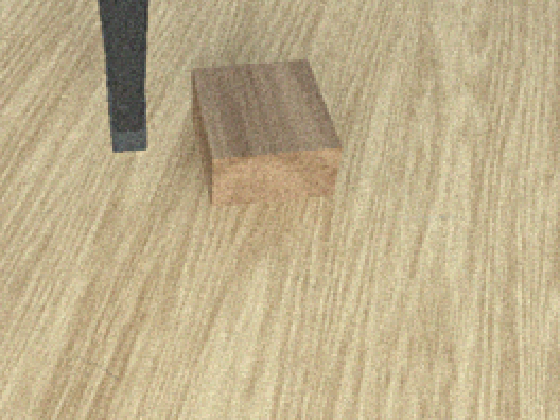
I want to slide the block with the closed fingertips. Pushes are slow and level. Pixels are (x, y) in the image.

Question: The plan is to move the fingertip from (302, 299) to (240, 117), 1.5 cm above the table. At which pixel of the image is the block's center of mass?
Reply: (261, 130)

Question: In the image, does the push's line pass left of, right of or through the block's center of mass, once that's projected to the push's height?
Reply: Left of it

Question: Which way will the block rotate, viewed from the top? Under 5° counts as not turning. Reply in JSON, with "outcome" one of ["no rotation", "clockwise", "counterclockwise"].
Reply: {"outcome": "clockwise"}
